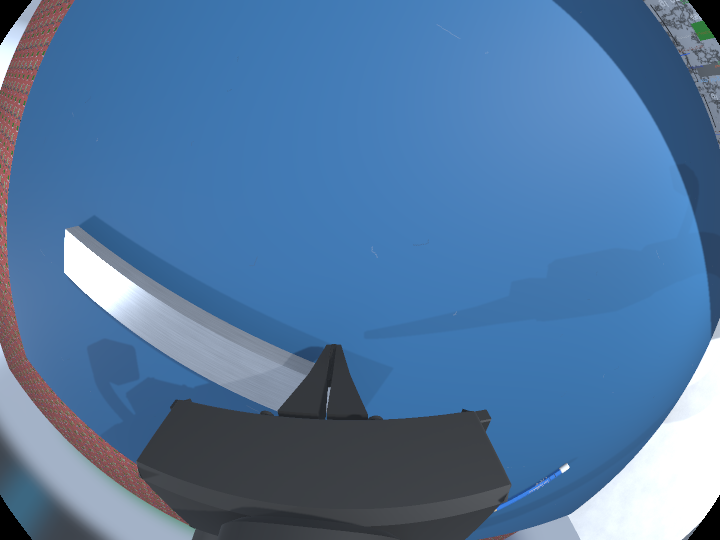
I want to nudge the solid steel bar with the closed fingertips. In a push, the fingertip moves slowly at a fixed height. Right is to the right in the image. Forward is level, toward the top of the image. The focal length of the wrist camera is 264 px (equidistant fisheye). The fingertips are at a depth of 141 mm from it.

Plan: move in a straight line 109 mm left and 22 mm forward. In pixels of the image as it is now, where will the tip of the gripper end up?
[163, 306]

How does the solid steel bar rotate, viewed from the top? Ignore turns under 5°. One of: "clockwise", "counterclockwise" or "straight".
straight
